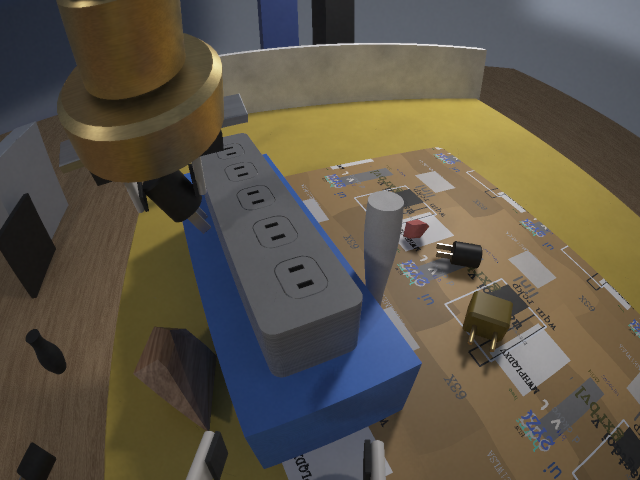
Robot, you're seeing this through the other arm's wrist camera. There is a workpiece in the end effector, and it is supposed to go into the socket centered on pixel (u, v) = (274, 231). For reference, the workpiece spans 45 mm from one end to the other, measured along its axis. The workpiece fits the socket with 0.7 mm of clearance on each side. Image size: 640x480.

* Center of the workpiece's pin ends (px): (205, 224)
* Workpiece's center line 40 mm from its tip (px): (161, 181)
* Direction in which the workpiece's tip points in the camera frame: [0.45, 0.58, 0.68]
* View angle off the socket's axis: 52 deg
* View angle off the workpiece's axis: 61 deg
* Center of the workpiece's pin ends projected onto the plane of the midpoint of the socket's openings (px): (208, 234)

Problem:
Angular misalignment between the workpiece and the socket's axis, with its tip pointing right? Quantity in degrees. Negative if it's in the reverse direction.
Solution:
27

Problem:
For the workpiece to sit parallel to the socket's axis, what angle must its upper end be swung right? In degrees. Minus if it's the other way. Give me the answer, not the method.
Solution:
27

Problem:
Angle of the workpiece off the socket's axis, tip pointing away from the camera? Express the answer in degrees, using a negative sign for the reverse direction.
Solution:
1

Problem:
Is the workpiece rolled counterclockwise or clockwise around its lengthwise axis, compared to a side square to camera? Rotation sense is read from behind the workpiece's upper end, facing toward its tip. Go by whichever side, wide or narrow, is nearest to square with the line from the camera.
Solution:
Clockwise
